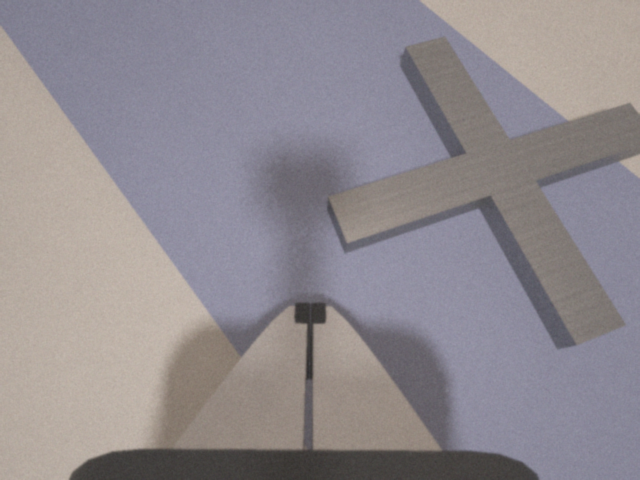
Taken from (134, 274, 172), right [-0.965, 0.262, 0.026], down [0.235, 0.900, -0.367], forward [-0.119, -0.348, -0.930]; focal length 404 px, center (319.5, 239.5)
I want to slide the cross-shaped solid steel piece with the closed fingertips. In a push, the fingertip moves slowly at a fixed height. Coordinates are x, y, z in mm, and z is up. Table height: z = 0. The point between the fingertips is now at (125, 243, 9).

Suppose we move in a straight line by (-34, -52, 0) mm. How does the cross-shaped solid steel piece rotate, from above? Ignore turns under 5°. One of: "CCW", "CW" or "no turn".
CW

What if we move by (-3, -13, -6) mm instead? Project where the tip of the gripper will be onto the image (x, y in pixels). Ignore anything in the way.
(310, 285)
